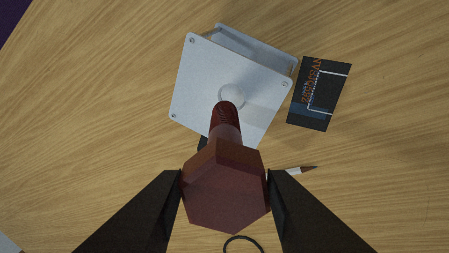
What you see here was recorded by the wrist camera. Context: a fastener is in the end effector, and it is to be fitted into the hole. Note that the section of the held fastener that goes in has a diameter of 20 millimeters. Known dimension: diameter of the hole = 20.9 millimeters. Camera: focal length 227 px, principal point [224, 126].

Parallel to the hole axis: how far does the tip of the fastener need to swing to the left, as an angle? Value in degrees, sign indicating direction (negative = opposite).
-19
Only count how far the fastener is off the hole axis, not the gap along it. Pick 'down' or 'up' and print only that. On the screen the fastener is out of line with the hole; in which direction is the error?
down
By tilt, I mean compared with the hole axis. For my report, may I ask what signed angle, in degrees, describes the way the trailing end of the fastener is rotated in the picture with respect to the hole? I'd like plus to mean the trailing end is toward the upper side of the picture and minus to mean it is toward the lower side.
+10°
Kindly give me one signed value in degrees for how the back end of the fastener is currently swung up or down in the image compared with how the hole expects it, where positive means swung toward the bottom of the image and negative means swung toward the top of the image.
-10°
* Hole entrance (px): [231, 97]
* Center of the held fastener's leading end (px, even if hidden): [224, 112]
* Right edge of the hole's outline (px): [243, 99]
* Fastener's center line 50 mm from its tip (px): [225, 138]
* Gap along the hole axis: 17 mm
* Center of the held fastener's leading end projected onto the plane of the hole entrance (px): [231, 103]
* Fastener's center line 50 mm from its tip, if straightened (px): [198, 148]
